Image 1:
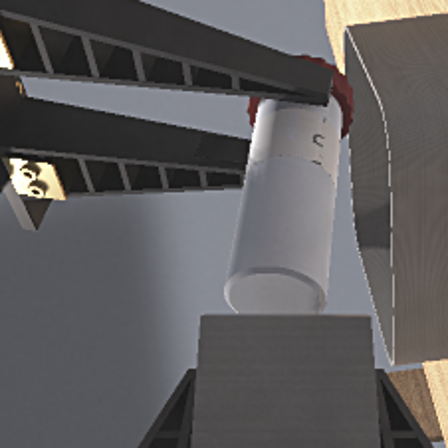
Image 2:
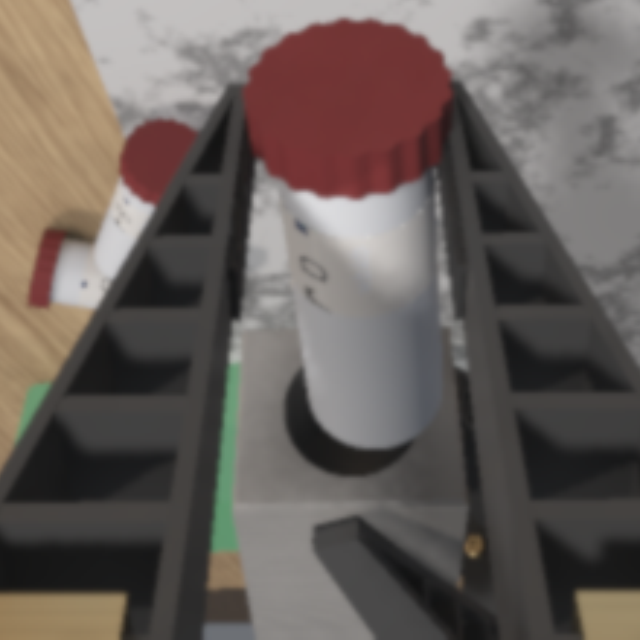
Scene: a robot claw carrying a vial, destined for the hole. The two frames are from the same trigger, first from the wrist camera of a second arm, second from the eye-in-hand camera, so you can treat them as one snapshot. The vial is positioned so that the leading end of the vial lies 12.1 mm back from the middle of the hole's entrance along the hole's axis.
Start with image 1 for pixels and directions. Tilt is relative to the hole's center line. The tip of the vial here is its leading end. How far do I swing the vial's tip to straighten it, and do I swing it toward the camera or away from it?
3°, away from the camera
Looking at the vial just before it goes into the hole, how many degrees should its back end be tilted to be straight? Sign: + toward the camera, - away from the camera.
+3°
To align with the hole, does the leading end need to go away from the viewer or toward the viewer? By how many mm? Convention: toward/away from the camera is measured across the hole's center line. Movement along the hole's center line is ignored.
4 mm away
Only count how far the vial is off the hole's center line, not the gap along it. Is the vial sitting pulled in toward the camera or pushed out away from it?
Pulled in toward the camera, 4 mm.
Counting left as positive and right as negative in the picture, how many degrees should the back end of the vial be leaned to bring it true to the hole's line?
6°
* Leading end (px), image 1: [274, 301]
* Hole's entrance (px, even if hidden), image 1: [287, 357]
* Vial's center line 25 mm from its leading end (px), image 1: [285, 218]
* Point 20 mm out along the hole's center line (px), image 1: [287, 282]
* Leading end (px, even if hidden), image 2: [375, 388]
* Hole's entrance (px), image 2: [352, 408]
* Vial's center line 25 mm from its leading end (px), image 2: [367, 295]
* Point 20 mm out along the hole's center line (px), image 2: [350, 349]
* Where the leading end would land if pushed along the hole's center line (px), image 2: [375, 423]
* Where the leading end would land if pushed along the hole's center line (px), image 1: [274, 348]
